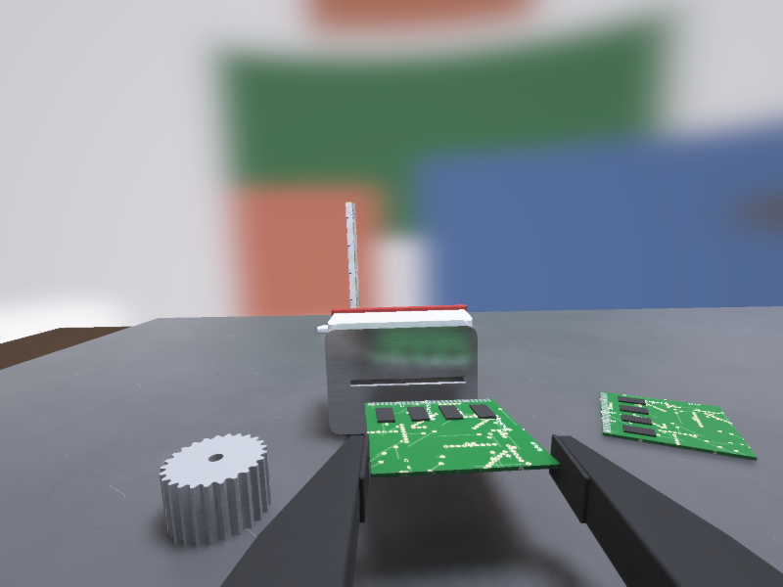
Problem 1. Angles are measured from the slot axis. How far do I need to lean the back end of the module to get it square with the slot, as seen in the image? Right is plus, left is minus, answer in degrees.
-6°

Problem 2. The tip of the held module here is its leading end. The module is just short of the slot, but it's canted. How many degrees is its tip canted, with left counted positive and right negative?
+6°

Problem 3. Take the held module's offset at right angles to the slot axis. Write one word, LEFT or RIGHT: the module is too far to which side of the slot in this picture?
RIGHT

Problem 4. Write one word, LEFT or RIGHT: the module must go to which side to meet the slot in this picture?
LEFT

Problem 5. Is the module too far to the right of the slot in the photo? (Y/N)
Y

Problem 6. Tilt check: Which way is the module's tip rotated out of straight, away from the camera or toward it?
The tip is rotated 3° away from the camera.

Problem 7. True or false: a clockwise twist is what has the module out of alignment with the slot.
True

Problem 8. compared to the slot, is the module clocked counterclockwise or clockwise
clockwise

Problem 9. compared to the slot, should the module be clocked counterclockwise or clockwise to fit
counterclockwise
